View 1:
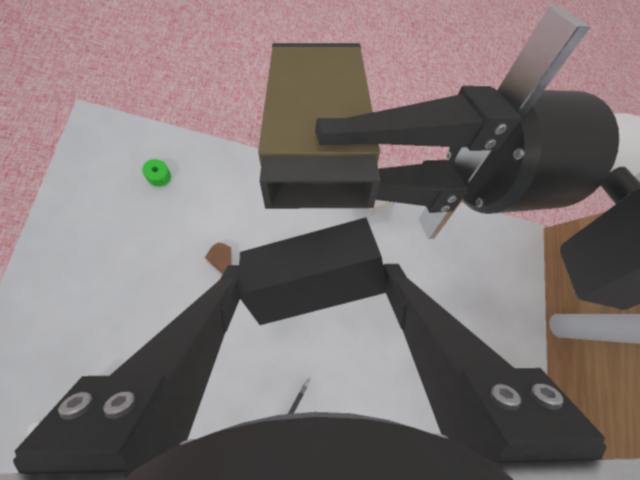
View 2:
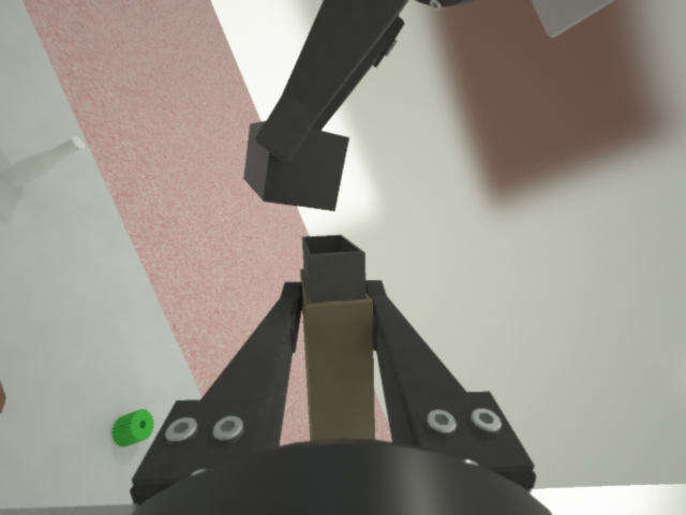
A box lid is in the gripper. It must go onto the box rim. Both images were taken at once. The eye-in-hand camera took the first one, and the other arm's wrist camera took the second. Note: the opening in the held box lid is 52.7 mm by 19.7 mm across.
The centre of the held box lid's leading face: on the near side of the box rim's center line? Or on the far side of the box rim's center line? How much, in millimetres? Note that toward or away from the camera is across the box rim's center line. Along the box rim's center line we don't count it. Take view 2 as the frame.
Far side, 4.3 mm
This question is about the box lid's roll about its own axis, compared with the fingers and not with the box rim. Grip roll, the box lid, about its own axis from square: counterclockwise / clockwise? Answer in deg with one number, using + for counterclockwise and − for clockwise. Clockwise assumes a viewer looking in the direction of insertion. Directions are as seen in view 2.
14
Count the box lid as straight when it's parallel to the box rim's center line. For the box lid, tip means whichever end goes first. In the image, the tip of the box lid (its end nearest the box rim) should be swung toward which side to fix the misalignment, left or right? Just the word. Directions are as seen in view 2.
right
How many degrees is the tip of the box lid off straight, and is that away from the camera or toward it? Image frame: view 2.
6°, away from the camera
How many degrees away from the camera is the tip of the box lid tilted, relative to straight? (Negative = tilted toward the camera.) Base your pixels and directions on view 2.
6°
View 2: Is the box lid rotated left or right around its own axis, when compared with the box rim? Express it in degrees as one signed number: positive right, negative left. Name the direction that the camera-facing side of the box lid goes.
13
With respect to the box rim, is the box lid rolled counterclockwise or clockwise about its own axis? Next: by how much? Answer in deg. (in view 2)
Counterclockwise, 13°
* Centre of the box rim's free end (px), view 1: (319, 195)
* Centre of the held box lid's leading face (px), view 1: (309, 252)
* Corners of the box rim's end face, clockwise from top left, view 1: (259, 180), (380, 180), (373, 208), (265, 208)
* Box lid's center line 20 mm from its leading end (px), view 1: (314, 286)
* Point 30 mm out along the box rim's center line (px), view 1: (321, 252)
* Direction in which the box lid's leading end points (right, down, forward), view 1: [-0.14, -0.68, 0.72]
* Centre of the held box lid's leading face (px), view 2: (282, 193)
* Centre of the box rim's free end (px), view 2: (327, 243)
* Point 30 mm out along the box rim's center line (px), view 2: (324, 163)
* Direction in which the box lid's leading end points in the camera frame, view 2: [-0.20, 0.94, 0.26]
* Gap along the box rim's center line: 19.7 mm
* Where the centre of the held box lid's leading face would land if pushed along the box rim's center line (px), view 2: (285, 243)
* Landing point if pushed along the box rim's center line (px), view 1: (309, 218)
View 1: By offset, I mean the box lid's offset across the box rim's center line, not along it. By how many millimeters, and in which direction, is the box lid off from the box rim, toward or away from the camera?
16.4 mm away from the camera
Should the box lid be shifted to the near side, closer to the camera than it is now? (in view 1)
Yes
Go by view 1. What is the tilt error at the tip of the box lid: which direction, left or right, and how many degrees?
Left, 7°
